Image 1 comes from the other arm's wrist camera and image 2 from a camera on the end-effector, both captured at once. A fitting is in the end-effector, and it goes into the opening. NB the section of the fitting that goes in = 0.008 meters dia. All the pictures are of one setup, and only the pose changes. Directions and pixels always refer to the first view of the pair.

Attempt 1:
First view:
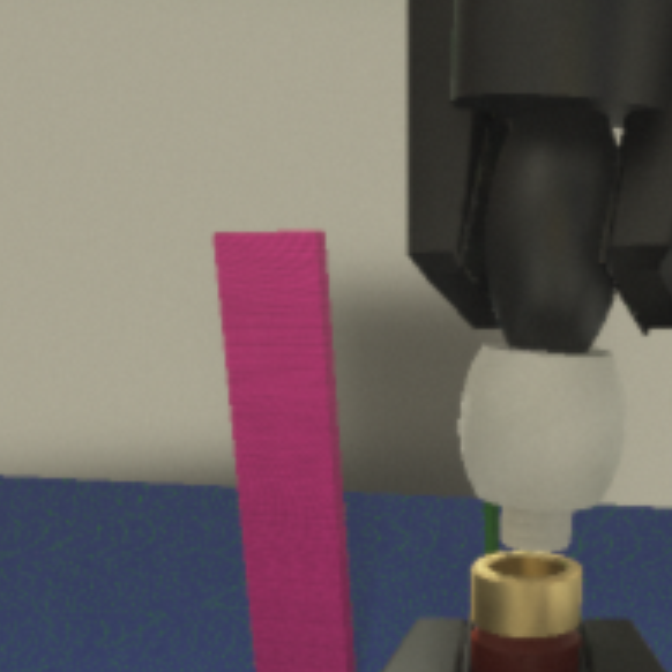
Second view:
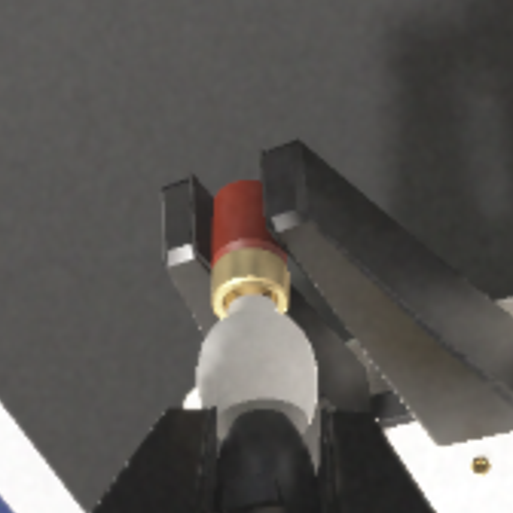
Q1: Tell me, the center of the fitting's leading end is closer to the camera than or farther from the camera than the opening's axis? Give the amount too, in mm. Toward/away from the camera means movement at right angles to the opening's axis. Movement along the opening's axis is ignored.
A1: Farther, 1 mm
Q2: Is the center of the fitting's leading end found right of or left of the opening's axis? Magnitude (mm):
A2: Right, 1 mm
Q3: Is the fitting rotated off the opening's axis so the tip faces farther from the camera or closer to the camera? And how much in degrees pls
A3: Farther, 1°
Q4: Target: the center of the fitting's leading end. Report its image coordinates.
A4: (534, 542)
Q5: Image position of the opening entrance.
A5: (527, 564)
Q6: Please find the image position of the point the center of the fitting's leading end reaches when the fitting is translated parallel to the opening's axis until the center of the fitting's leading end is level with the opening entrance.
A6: (534, 562)
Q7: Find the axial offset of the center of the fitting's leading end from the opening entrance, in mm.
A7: 2 mm

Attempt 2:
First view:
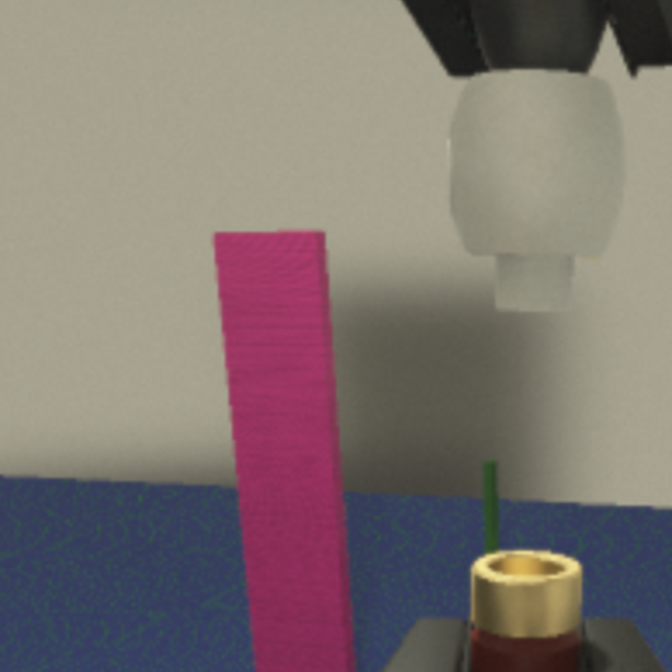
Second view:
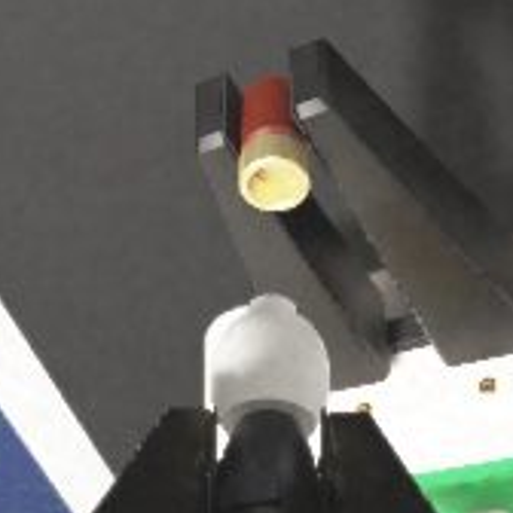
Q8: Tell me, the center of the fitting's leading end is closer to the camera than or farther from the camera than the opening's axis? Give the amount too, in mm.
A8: 0 mm
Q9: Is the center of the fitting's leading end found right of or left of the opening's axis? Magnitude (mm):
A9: 0 mm
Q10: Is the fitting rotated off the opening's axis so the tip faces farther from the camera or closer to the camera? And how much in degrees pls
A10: 0°
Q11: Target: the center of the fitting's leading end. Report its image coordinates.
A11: (533, 309)
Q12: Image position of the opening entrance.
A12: (527, 564)
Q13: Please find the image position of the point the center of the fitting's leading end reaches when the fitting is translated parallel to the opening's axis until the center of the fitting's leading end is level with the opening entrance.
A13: (527, 564)
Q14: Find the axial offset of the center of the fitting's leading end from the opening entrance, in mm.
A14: 28 mm
